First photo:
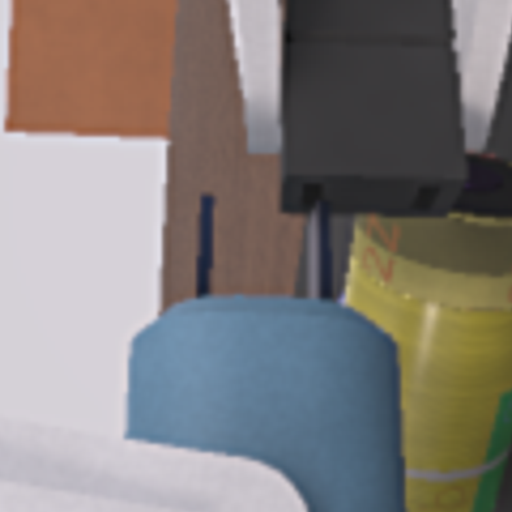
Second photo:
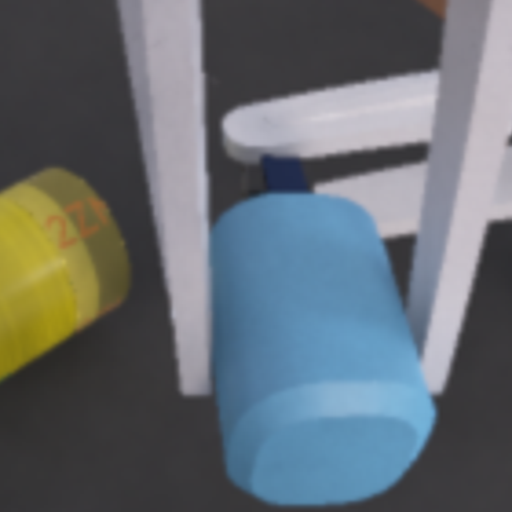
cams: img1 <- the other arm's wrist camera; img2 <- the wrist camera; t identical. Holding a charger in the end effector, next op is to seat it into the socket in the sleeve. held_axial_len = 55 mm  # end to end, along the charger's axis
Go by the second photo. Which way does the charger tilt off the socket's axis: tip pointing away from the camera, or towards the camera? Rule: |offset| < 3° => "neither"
neither

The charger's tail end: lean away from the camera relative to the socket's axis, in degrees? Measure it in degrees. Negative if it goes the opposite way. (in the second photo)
1

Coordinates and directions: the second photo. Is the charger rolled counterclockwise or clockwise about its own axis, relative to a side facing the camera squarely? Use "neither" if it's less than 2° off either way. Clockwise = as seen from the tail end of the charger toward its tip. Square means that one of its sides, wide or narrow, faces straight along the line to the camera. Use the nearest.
clockwise

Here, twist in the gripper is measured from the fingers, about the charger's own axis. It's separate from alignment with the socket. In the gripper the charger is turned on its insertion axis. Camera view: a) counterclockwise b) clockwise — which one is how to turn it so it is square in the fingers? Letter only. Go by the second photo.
a

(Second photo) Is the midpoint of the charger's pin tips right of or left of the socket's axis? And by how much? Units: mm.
left, 0.3 mm

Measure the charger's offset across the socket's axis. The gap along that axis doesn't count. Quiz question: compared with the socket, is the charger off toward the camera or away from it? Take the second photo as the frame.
Toward it

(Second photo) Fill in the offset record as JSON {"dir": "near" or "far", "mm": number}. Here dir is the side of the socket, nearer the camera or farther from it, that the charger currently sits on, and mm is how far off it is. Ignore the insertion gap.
{"dir": "near", "mm": 11.9}

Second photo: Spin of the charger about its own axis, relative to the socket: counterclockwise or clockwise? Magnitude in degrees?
clockwise, 4°

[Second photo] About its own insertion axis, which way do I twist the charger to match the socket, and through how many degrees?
Counterclockwise, through 4 degrees.

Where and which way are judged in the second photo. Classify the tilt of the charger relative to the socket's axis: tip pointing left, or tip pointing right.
left

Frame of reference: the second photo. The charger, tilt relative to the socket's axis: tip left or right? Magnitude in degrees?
left, 7°

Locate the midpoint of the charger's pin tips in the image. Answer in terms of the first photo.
(263, 208)

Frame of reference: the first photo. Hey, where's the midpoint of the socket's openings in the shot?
(369, 197)

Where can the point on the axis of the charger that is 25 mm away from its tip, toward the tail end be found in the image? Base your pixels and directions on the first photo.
(261, 425)

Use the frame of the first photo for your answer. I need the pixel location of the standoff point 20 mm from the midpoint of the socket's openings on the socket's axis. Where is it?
(373, 373)

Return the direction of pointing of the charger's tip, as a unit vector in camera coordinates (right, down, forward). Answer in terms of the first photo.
[-0.01, -0.88, 0.48]

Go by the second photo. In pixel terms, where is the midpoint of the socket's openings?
(276, 232)

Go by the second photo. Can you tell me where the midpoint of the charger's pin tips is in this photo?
(273, 186)

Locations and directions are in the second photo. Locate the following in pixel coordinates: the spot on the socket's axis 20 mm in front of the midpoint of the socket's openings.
(279, 314)

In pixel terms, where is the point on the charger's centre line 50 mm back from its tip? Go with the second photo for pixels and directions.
(326, 429)

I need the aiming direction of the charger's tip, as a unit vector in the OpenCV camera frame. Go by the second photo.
[-0.13, -0.82, 0.55]

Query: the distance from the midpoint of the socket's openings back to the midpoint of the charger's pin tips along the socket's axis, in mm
1.1 mm

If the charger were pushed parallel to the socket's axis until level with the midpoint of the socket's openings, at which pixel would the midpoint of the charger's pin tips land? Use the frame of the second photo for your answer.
(273, 182)

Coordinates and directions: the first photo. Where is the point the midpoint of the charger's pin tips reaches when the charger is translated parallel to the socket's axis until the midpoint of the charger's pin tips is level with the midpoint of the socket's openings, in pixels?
(263, 199)
